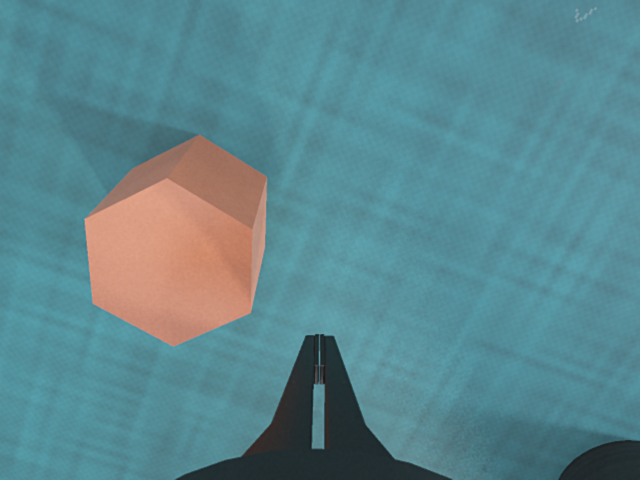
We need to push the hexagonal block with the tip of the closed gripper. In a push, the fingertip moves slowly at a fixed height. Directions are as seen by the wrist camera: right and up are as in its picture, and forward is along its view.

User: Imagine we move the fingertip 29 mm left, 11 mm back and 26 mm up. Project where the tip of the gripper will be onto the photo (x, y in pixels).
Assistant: [208, 249]

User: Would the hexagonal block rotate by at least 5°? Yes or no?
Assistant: Yes

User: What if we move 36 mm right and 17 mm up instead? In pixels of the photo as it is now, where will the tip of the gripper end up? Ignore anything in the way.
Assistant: [447, 283]

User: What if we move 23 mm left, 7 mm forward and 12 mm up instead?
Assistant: [241, 298]
